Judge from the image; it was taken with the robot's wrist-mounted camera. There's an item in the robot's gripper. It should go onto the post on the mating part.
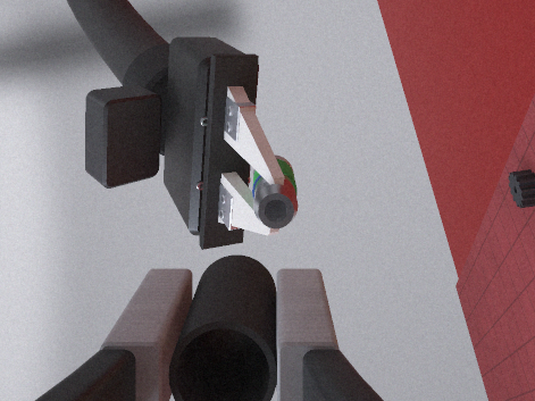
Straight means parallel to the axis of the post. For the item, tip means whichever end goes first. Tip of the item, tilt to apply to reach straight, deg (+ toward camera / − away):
1.9°
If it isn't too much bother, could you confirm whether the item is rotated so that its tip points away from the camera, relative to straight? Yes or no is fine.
Yes
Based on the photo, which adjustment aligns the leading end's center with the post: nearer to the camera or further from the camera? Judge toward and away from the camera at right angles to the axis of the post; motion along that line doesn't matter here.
Nearer
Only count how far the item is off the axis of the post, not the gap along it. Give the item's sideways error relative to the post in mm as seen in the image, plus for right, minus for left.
-11.5 mm
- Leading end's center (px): (236, 294)
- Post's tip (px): (276, 211)
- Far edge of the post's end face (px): (275, 228)
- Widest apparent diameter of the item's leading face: 79 px
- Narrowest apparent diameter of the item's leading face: 79 px
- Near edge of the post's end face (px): (276, 193)
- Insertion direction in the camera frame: [-0.02, -0.03, 1.00]
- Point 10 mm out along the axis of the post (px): (276, 219)
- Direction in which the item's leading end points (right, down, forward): [0.00, 0.00, 1.00]
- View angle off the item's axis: 24.2°
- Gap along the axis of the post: 59.5 mm
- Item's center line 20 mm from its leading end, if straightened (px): (231, 336)
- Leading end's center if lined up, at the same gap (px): (280, 281)
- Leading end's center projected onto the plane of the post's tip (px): (245, 219)
